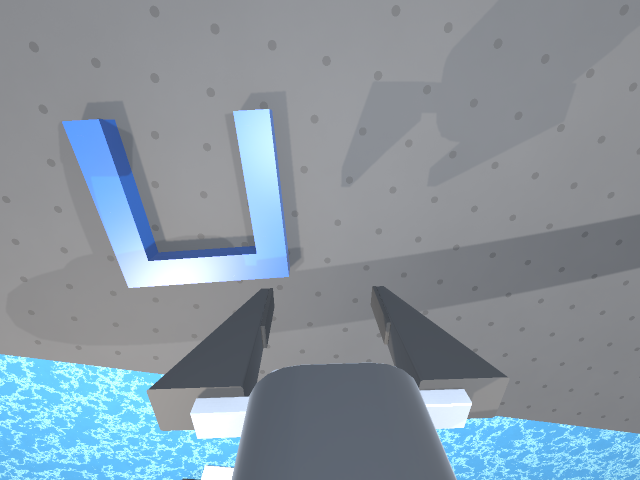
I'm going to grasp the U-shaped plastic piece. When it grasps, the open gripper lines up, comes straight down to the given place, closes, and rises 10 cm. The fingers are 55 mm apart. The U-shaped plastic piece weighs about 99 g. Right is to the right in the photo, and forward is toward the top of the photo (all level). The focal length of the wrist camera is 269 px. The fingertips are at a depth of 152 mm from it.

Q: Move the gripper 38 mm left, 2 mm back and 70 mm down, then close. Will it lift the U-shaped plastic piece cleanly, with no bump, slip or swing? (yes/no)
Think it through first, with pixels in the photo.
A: Open fingertips: (236, 248) and (305, 247)
Their height above the table: 5 mm
Way in: a finger hits the U-shaped plastic piece at (232, 261).
Answer: no
